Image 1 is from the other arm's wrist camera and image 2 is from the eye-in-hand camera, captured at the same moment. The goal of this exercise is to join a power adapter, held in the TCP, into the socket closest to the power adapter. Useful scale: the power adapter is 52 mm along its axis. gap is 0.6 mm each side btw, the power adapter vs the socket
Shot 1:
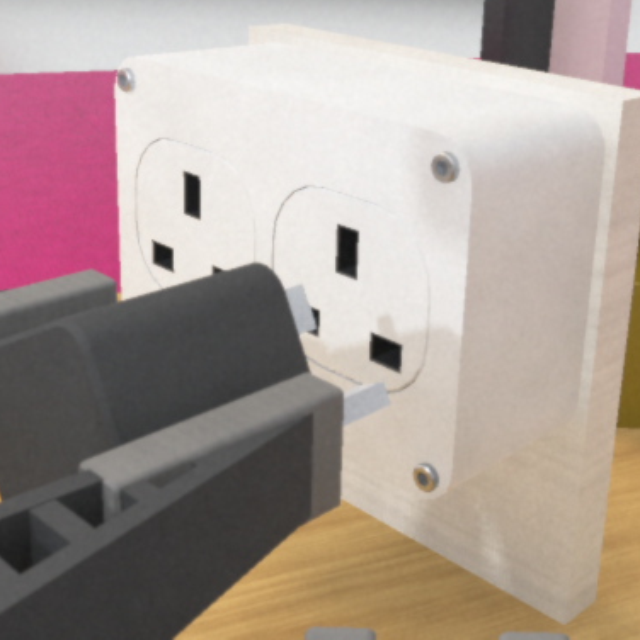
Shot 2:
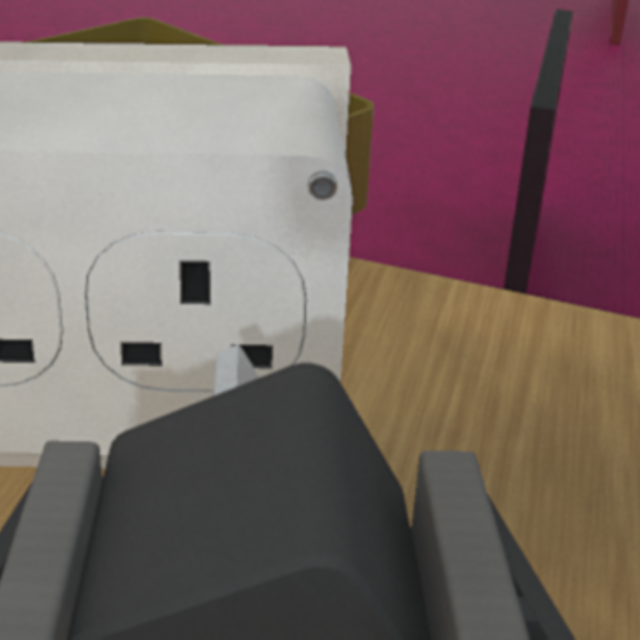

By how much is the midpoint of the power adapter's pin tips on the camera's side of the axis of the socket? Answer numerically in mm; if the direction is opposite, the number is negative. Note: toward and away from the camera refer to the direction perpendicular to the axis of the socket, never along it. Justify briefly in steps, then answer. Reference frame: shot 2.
Shot 2: tip at (258, 394), socket at (195, 315)
Shot 1: tip at (317, 348), socket at (345, 289)
Let g be the gap along the axis, d the offset away from shot 2's camera, and s the offset to the right in shot 2
s ≈ 12.6 mm
In shot 2 it looks 12.0 mm out along the axis: 0.59 g + 0.8 d - 0.05 s = 12.0
In shot 1 it looks 8.2 mm across the axis (down is positive): 0.84 d + 0.54 s = 8.2
Solving: g = 19.2 mm, d = 1.7 mm
Answer: -1.7

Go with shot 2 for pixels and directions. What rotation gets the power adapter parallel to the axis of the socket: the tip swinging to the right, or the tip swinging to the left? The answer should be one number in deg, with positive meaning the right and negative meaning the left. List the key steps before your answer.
Tip at (258, 394)
30 mm back along its center line: (257, 539)
If it were straight, that would be at (255, 538)
The difference has a component of 1.3 px to the right
At about 7.01 px/mm, that's 1.3 / 7.01 = 0.2 mm
Its back end leans asin(0.2 / 30) = 0° that way
Answer: 0

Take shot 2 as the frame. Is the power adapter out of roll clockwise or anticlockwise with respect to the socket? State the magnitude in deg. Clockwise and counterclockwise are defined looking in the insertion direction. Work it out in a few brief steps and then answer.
Across its tip, its midline runs from (187, 422) to (332, 365)
Matched to the socket, that would run from (177, 392) to (339, 396)
So it's rolled about 28° anticlockwise
Answer: Anticlockwise, 28°
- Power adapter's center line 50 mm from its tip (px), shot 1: (54, 450)
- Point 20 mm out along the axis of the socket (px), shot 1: (265, 315)
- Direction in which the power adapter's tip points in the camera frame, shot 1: [0.66, -0.20, 0.72]
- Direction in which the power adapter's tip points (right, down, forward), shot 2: [0.02, -0.40, 0.92]
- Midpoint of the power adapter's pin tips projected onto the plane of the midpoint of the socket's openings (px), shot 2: (259, 327)
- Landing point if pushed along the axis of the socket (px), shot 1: (392, 320)

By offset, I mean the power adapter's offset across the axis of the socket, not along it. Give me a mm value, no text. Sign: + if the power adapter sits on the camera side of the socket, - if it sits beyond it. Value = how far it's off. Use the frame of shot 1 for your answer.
9.4

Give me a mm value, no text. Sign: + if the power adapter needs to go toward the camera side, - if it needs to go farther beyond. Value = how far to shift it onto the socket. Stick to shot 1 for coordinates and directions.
-9.4
